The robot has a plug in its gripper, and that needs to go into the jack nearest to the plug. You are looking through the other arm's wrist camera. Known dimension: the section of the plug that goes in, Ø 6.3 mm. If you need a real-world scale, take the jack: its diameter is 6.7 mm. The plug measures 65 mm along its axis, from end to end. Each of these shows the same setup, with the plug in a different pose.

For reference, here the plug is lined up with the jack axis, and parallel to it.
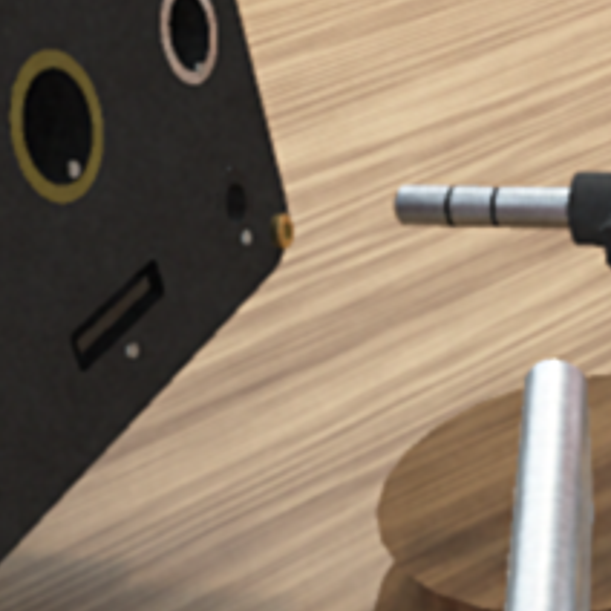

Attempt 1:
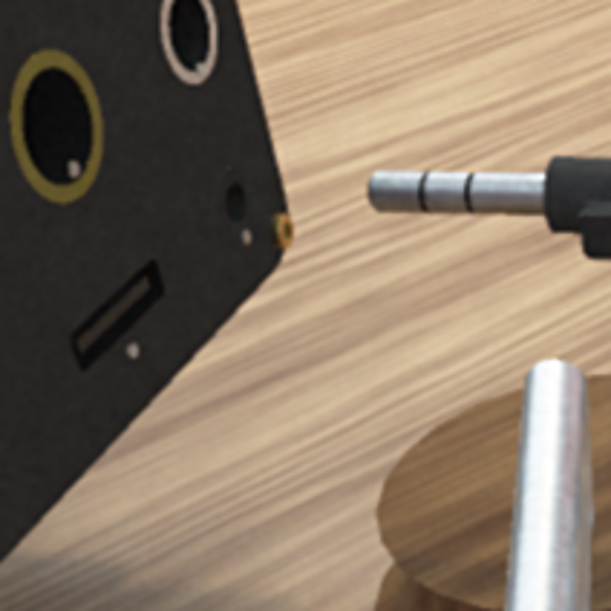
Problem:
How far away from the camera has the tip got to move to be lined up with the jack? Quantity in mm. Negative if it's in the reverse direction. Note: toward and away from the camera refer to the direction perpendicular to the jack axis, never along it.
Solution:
5.0

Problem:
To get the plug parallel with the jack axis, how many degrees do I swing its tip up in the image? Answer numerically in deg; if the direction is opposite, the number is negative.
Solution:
-0.1

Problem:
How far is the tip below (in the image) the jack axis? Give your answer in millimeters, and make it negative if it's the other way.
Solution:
-2.1
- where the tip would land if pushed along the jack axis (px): (219, 189)

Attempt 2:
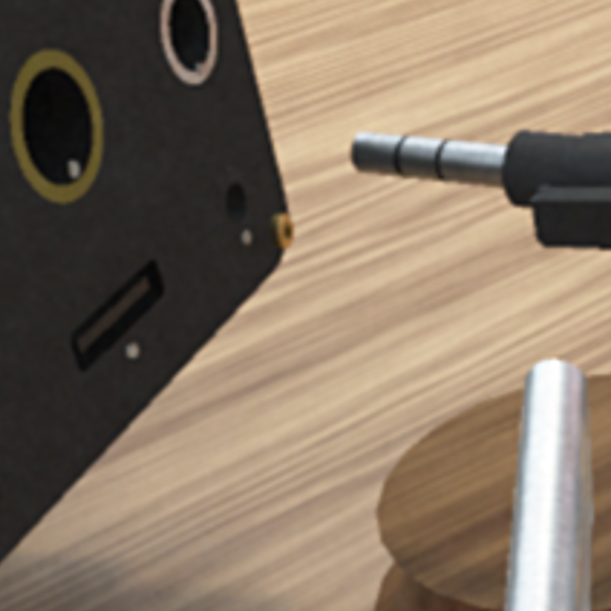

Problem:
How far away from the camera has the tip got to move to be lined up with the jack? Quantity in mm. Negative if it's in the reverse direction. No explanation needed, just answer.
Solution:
2.2

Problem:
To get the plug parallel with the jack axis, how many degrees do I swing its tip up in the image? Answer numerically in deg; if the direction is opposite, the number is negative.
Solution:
-4.6

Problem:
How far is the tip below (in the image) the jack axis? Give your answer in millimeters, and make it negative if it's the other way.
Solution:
-8.2
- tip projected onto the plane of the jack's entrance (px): (227, 151)

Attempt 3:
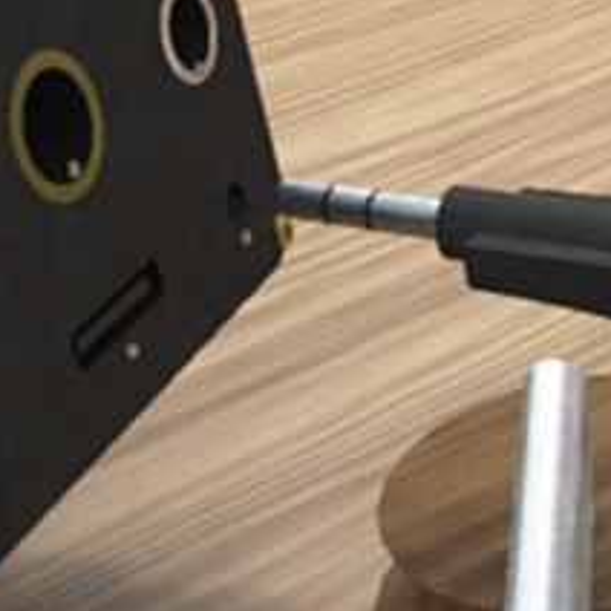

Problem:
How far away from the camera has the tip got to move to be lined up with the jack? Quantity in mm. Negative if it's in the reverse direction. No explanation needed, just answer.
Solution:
4.2

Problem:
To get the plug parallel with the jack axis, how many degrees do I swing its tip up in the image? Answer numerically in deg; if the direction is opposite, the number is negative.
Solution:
-6.5

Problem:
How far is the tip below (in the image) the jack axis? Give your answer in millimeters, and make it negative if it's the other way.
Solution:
-1.1
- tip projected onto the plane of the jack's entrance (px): (222, 196)

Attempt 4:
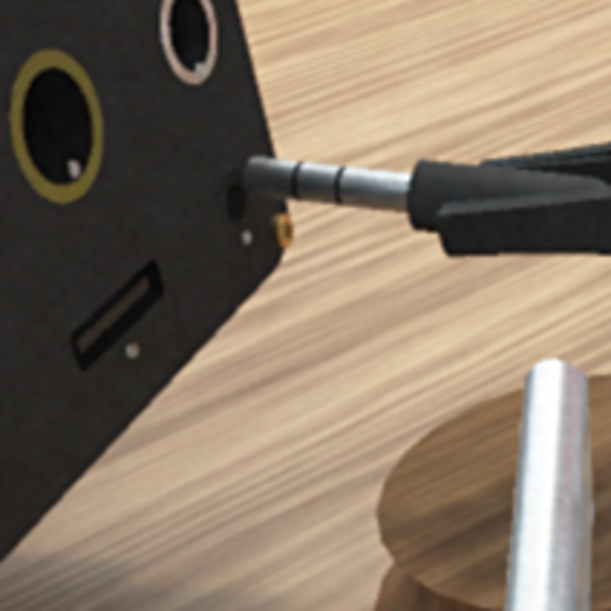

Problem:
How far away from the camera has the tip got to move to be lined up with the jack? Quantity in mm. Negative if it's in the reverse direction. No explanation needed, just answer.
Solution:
-2.7

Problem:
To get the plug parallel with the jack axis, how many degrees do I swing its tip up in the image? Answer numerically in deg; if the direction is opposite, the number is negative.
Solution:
-5.4

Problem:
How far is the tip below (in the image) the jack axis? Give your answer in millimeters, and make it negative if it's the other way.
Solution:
-4.5
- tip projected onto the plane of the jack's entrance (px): (243, 175)

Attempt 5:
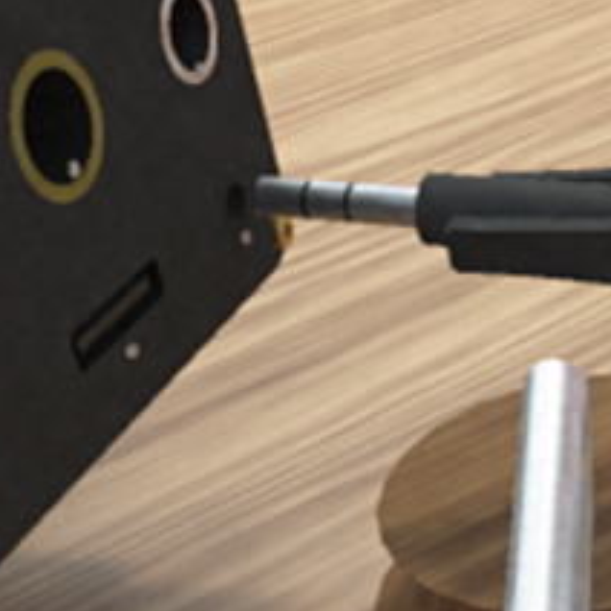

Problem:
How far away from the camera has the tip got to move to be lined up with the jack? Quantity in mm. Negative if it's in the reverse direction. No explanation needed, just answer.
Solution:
0.0

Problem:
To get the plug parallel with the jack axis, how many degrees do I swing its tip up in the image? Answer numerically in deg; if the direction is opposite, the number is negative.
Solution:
-3.1

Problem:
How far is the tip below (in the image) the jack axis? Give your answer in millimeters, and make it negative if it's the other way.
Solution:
-1.2
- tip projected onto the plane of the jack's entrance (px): (235, 195)
